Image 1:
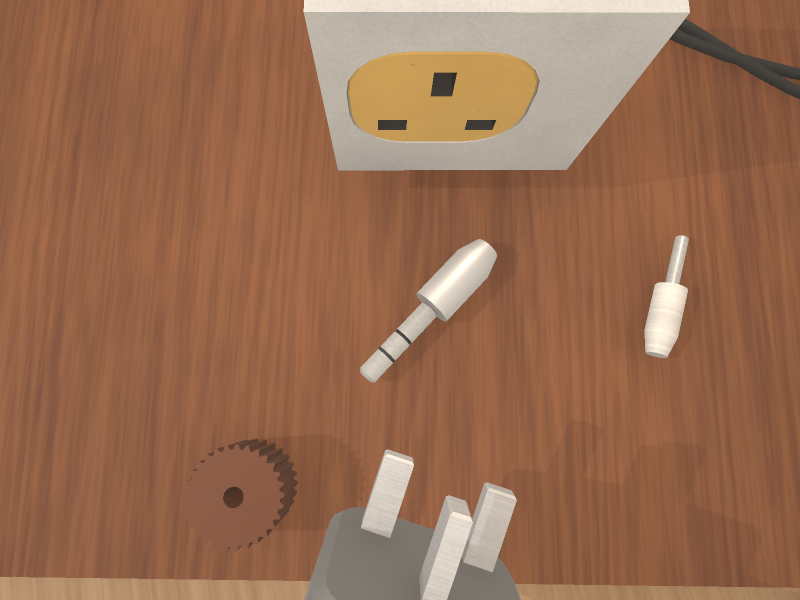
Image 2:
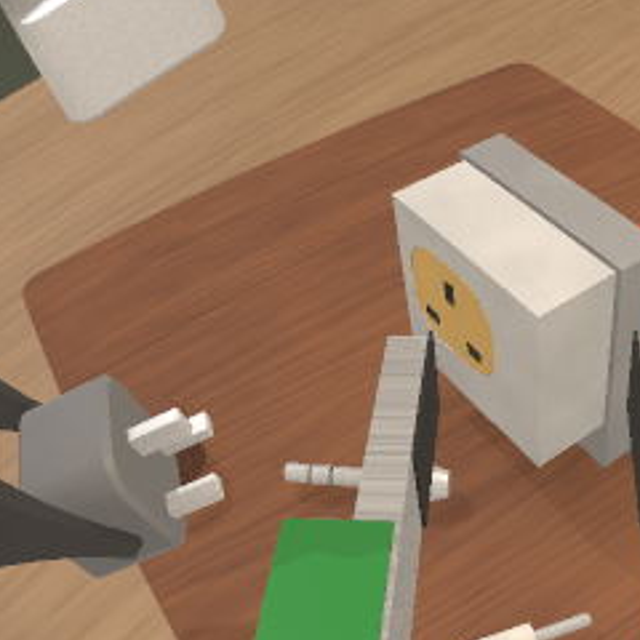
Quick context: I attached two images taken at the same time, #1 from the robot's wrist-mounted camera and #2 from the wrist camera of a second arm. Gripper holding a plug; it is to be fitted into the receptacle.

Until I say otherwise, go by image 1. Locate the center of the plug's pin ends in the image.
(455, 489)
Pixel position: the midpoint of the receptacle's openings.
(439, 104)
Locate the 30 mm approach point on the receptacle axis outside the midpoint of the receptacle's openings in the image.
(443, 227)
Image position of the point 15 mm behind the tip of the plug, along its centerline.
(430, 564)
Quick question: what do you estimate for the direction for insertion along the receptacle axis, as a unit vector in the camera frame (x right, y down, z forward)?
[-0.01, -0.98, 0.18]
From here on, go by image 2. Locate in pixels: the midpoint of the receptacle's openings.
(451, 311)
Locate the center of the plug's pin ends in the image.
(198, 435)
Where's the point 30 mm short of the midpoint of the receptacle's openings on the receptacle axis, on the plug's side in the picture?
(367, 358)
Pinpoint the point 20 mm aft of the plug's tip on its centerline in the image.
(137, 463)
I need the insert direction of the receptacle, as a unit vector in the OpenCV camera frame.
[0.77, -0.48, 0.42]
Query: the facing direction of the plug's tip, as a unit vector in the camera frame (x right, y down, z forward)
[0.92, -0.39, 0.08]
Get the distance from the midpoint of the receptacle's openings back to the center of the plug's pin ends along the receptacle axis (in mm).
84.1
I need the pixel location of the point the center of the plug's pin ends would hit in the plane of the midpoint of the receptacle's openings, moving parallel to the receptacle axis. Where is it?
(449, 294)
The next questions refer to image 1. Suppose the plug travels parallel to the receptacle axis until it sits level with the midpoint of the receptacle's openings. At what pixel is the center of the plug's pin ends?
(443, 85)
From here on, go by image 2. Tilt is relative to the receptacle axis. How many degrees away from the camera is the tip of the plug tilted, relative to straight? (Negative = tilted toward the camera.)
-21.2°
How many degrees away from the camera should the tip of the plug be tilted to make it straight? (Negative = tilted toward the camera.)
21.2°
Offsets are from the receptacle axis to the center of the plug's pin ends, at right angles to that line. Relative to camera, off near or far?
Near
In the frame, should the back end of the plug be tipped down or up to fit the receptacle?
down
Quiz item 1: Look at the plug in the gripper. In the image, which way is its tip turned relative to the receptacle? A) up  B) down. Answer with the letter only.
B
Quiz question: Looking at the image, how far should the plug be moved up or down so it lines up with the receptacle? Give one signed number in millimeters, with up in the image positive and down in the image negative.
-4.8 mm
